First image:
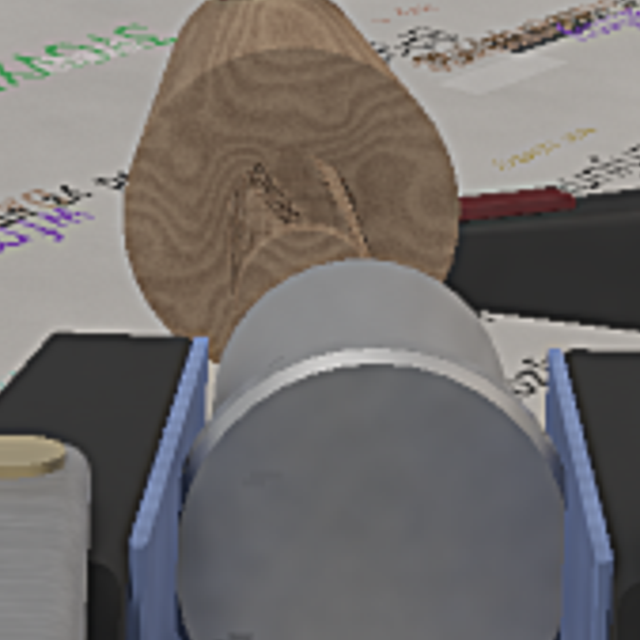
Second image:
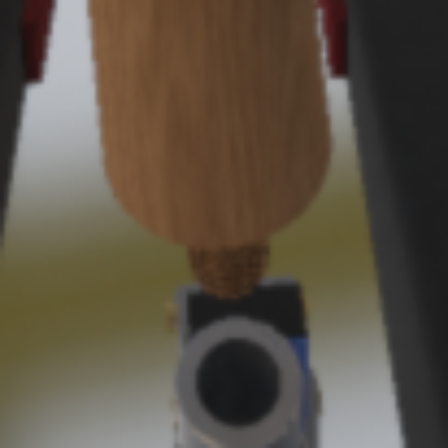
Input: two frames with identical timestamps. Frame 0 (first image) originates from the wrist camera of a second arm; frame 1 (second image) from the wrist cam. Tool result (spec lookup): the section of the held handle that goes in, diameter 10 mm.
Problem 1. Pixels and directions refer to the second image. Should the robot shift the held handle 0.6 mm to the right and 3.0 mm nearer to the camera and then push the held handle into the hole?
No. Swing the held handle's tail end 2.3° to the right and 2.3° nearer to the camera, pivoting on its tip. Then make that move, and slide it straight in.
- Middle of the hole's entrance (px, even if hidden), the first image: (359, 403)
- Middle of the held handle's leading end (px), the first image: (306, 296)
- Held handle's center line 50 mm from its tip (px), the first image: (279, 143)
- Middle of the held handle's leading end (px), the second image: (229, 259)
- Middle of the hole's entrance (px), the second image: (238, 381)
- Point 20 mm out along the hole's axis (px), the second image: (235, 305)
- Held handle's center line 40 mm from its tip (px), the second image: (206, 45)
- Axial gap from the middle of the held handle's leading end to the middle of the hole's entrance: 25.3 mm
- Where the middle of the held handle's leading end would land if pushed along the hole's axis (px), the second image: (232, 358)
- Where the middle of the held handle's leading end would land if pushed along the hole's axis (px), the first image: (308, 395)
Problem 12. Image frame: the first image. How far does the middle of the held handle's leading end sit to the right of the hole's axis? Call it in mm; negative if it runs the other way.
-3.0
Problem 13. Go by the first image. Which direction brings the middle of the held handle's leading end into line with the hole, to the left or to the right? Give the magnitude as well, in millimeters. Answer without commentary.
Right, 3.0 mm
